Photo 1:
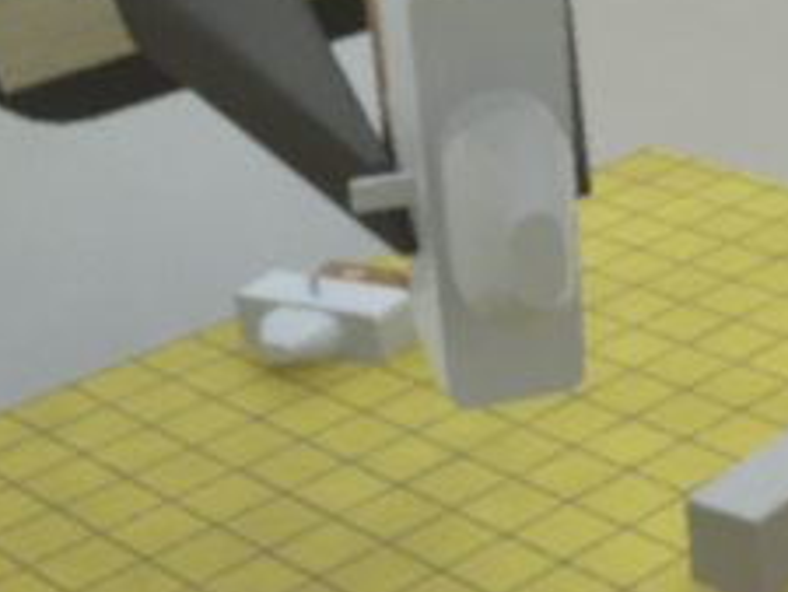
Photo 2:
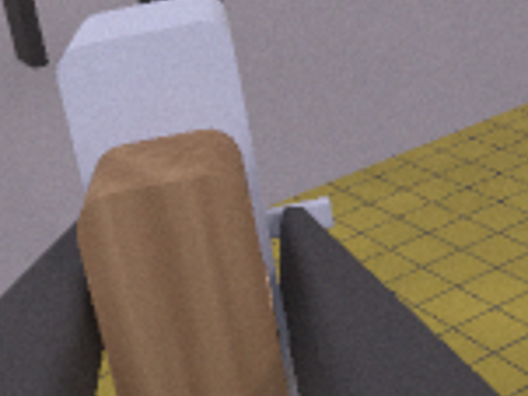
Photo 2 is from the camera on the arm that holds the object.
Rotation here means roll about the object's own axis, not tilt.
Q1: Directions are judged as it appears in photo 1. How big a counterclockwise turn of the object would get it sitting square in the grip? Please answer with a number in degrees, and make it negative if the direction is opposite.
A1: 11
